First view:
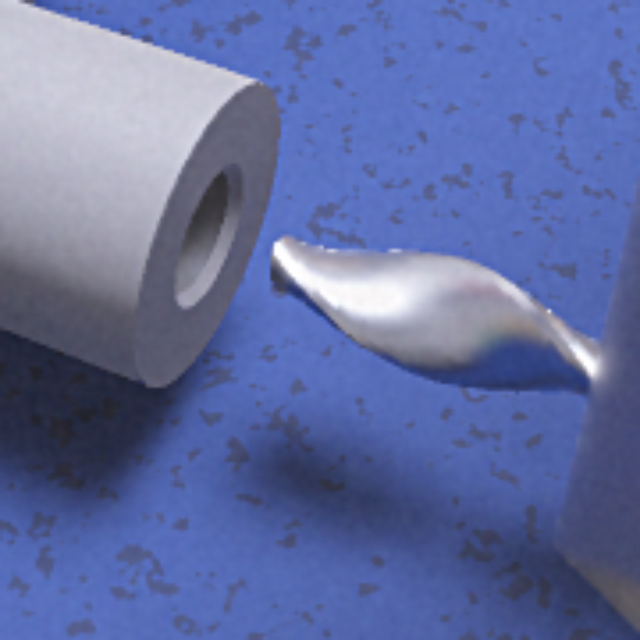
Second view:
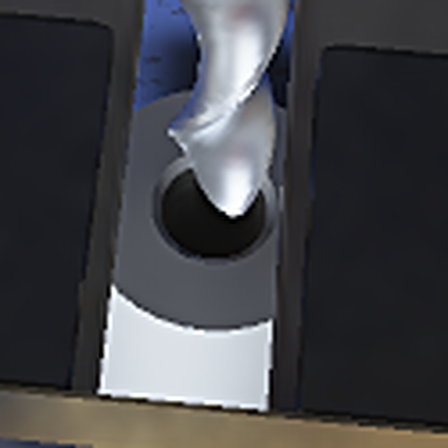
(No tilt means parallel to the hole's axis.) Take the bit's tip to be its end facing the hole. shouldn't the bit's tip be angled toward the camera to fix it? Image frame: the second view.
yes
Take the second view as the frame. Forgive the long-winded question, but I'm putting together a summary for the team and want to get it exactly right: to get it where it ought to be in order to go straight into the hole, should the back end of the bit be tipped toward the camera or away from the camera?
Away
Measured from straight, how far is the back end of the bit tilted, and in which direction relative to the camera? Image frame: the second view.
2°, toward the camera
